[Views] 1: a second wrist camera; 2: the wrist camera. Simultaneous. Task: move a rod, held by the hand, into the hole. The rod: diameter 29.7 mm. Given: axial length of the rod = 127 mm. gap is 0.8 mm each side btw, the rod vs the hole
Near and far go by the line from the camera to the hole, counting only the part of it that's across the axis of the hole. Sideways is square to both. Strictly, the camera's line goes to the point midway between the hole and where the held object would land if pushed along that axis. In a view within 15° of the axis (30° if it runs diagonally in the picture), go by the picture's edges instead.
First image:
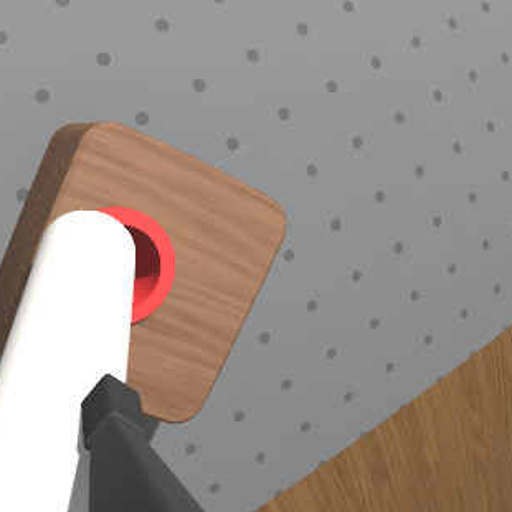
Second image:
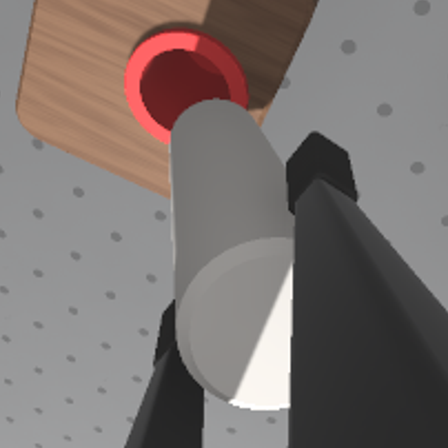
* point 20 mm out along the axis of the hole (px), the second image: (166, 122)
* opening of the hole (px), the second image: (184, 94)

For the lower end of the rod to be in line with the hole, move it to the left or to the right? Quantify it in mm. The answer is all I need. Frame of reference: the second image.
16.7 mm left

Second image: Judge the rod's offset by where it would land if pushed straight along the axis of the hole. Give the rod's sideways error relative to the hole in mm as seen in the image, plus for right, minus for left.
+16.7 mm

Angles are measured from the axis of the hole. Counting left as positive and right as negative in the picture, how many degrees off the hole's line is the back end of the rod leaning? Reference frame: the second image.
-8°

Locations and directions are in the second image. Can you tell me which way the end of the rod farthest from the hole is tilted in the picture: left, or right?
Right

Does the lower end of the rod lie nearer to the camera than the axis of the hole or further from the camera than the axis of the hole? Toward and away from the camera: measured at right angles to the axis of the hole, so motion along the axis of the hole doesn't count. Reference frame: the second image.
further

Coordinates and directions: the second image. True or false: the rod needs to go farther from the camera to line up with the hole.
False
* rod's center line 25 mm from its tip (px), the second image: (221, 164)

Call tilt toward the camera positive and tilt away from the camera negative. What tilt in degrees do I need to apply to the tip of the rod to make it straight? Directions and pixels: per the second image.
+24°

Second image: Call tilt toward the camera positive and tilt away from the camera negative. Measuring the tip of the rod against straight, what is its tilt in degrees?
-24°
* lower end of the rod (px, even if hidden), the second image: (215, 144)
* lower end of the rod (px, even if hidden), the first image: (88, 250)
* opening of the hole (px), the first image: (117, 268)
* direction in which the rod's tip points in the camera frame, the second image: [-0.08, -0.37, 0.93]
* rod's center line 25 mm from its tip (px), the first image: (80, 290)
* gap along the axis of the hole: 14.8 mm
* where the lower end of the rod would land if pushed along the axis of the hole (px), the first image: (77, 242)
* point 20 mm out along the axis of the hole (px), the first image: (135, 281)
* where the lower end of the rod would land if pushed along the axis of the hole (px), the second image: (226, 123)

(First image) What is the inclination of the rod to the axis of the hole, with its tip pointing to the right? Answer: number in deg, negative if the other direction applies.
18

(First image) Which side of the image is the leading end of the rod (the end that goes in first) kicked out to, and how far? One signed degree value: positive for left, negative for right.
-18°
